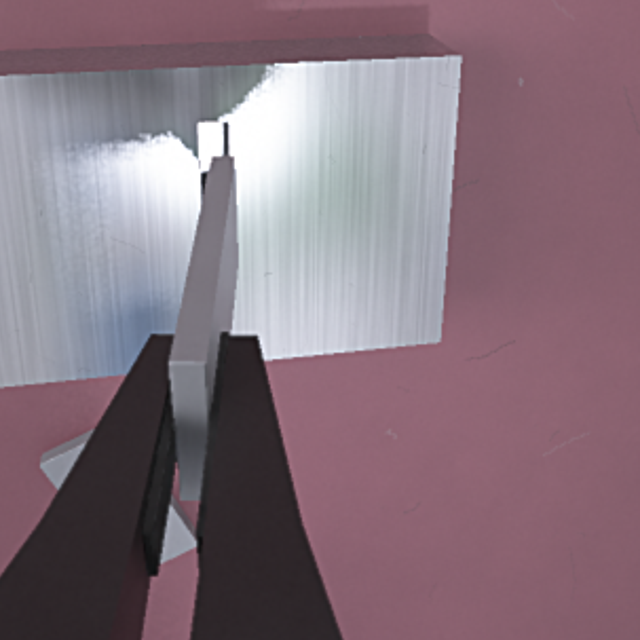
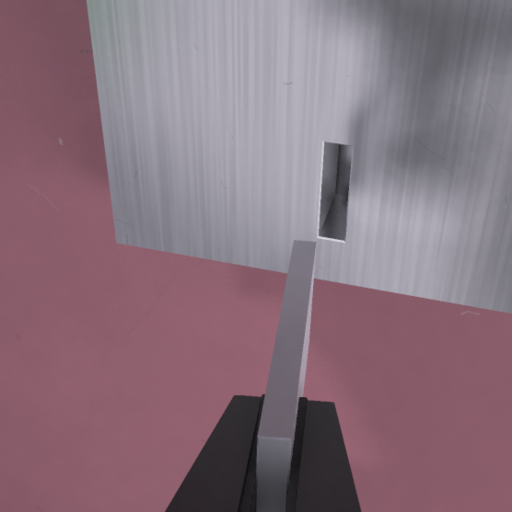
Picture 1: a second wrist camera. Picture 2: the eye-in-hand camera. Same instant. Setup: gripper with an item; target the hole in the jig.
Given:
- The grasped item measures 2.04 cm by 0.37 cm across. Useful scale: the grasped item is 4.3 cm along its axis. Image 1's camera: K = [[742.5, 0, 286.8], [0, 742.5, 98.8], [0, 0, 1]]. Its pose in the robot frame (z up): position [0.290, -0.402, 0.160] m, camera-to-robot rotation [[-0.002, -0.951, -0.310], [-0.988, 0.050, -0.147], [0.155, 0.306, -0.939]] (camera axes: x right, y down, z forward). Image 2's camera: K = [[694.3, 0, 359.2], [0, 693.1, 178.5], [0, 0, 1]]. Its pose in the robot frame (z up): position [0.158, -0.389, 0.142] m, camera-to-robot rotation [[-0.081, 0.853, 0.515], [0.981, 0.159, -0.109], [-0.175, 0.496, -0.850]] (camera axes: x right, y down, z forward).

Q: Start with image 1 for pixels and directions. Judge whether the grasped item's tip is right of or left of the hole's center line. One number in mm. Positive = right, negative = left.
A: 0.8
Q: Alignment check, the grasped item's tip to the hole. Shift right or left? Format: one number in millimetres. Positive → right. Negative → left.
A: -0.8
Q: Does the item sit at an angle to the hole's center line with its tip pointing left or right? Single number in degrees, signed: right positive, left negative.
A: 10
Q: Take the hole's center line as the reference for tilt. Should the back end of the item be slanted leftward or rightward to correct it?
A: It should be slanted rightward.
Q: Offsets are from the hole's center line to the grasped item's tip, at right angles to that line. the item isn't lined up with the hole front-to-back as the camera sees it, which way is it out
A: forward, toward the camera
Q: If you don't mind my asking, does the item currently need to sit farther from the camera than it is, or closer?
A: farther
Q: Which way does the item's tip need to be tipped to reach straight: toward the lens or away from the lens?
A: Away from the lens, by 5°.
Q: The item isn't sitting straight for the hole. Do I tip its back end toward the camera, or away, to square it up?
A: Toward
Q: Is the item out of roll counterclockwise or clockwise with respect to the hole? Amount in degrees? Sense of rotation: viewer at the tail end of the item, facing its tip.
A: 0°
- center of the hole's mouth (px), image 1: (215, 177)
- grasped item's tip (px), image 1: (225, 210)
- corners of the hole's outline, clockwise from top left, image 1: (198, 123), (228, 122), (231, 227), (203, 230)
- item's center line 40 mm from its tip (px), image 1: (196, 410)
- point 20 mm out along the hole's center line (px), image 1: (223, 225)
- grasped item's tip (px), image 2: (301, 291)
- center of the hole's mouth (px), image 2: (334, 194)
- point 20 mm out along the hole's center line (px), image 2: (310, 253)
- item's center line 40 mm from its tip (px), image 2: (274, 480)
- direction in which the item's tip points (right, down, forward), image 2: [0.01, -0.42, 0.91]
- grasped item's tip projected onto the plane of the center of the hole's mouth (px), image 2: (331, 214)
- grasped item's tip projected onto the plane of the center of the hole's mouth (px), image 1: (215, 153)
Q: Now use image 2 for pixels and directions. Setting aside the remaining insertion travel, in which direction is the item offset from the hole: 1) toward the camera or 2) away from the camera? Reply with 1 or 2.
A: 2
